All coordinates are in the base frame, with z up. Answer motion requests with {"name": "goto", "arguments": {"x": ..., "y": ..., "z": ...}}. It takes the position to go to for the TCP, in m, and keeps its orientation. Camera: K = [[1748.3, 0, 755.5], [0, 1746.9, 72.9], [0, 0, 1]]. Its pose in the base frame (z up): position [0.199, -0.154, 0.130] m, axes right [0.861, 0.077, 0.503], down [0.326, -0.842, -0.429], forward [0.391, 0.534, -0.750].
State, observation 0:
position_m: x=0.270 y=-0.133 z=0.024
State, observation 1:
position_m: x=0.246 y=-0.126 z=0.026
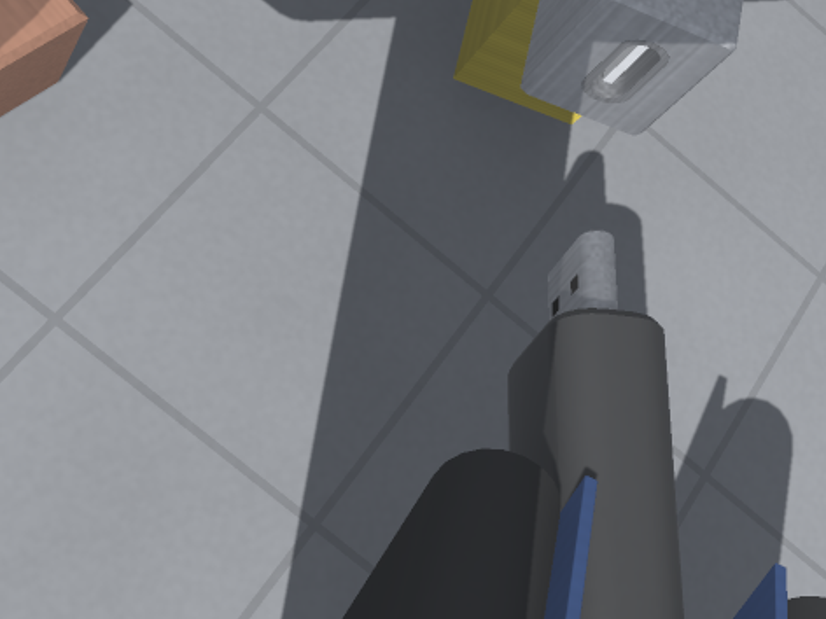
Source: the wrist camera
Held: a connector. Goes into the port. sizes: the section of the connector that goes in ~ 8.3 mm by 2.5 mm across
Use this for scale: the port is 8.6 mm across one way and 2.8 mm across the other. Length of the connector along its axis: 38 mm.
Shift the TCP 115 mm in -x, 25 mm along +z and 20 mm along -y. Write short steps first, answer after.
Now at x=0.246 y=-0.126 z=0.026
Move by x=-0.115 y=-0.020 z=0.025
x: 0.246 - 0.115 = 0.131
y: -0.126 - 0.020 = -0.146
z: 0.026 + 0.025 = 0.051
So: {"name": "goto", "arguments": {"x": 0.131, "y": -0.146, "z": 0.051}}
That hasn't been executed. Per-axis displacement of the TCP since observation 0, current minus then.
x=-0.024 y=0.007 z=0.002
